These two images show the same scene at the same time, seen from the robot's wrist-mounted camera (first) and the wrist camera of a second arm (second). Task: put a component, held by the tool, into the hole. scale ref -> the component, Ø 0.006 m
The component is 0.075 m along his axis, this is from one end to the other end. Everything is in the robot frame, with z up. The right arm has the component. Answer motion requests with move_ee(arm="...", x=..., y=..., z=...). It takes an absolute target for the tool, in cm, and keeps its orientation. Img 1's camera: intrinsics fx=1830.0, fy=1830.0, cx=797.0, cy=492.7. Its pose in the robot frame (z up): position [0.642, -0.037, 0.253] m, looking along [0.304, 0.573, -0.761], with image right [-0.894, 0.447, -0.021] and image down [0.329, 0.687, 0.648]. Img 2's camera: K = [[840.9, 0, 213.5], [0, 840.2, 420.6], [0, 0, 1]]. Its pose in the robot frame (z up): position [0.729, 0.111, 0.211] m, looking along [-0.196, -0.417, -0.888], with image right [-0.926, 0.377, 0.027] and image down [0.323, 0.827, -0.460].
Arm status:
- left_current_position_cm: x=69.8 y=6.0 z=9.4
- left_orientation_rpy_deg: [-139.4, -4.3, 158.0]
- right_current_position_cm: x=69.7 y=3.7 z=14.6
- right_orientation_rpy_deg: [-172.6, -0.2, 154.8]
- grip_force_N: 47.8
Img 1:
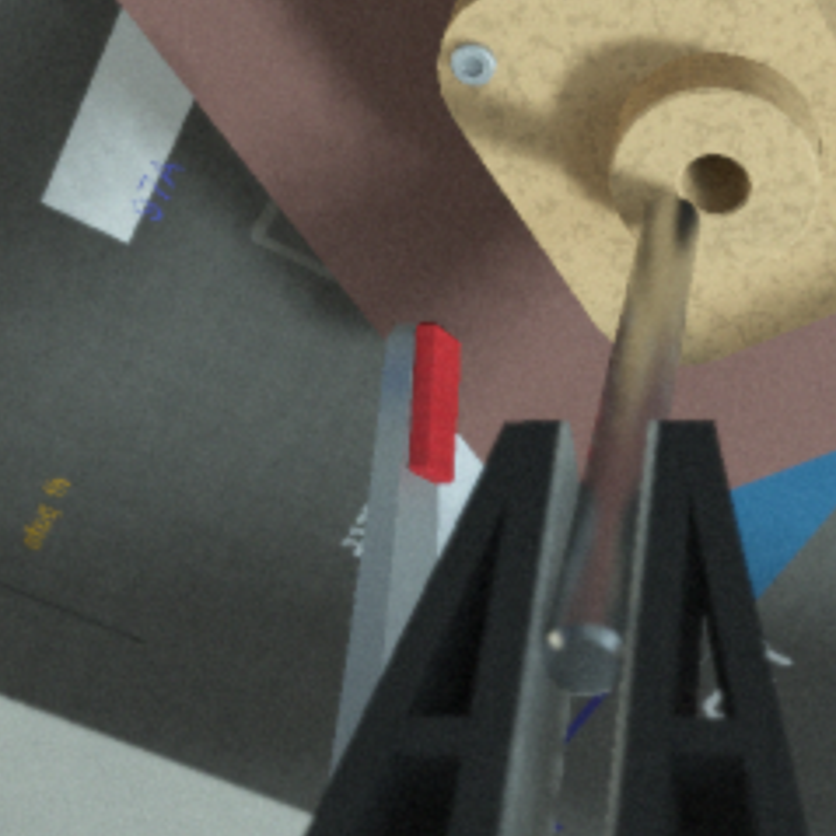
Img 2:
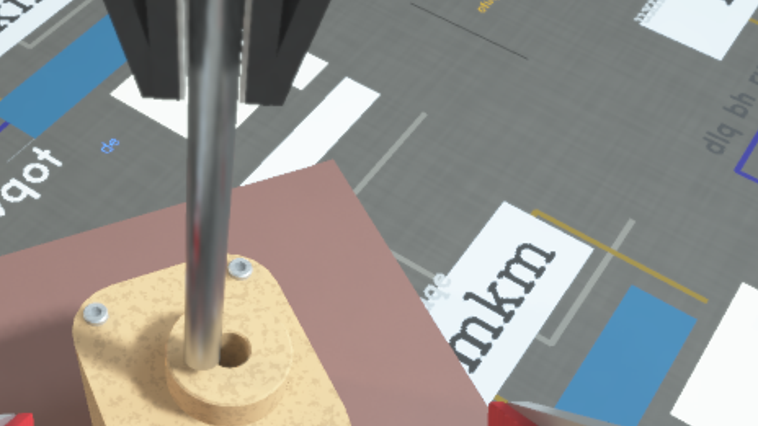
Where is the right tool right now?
x=69.7 y=3.7 z=14.6
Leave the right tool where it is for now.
move_ee(arm="right", x=69.7, y=3.7, z=14.6)
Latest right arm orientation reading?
[-172.6, -0.2, 154.8]
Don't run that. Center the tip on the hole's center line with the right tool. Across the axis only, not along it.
move_ee(arm="right", x=69.2, y=3.6, z=14.6)
